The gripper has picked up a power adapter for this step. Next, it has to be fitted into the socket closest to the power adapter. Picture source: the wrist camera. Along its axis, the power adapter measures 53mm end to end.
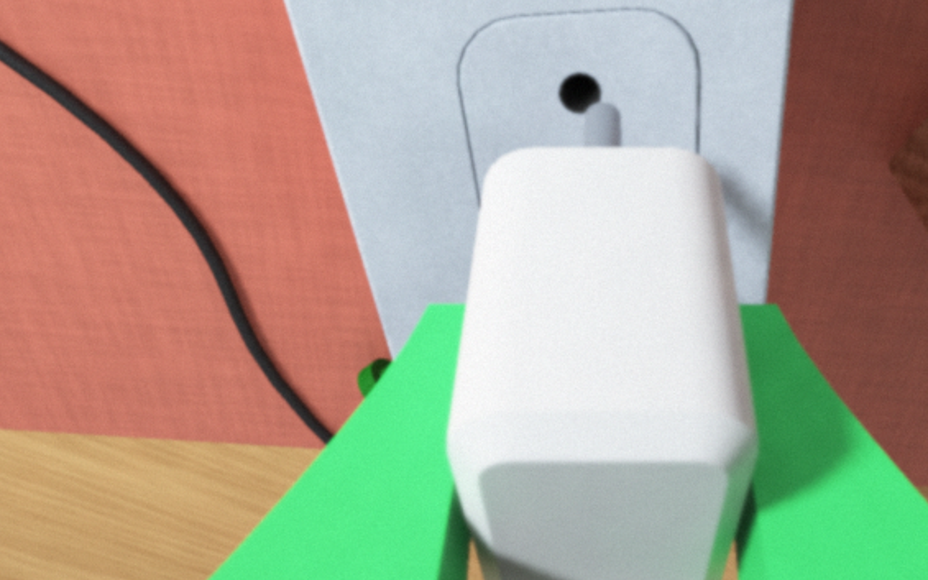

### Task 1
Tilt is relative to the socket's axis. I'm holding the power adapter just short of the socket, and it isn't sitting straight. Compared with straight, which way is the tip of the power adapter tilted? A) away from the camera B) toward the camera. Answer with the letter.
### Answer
B

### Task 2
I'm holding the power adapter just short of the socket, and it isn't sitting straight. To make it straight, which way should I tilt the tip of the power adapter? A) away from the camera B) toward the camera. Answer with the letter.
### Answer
A

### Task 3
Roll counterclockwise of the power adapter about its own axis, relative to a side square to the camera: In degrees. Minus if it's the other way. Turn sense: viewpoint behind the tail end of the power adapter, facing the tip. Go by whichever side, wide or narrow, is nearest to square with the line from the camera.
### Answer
0

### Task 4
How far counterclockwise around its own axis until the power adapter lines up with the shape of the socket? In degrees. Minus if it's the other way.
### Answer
3

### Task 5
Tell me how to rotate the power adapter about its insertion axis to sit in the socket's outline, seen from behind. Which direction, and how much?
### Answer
Counterclockwise, 3 degrees

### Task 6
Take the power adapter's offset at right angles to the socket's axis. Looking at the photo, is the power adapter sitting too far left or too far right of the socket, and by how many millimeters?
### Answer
Too far right, 2.3 mm

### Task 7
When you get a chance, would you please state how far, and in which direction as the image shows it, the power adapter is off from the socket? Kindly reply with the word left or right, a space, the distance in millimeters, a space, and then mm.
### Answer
right 2.3 mm

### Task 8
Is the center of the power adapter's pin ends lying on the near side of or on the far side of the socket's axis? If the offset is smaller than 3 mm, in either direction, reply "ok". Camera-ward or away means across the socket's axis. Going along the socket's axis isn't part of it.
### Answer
ok

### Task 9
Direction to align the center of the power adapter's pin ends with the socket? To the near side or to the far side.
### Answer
Far side

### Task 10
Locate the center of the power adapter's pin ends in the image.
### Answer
(602, 177)

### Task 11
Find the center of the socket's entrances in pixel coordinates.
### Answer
(585, 158)

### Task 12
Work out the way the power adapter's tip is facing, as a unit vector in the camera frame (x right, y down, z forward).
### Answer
[0.00, -0.77, 0.64]

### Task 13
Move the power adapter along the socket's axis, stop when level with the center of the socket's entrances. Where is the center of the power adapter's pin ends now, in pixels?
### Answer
(601, 143)

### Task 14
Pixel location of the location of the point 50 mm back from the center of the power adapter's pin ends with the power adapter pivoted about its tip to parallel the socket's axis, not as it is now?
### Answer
(612, 471)

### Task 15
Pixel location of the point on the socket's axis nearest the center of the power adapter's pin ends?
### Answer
(585, 193)
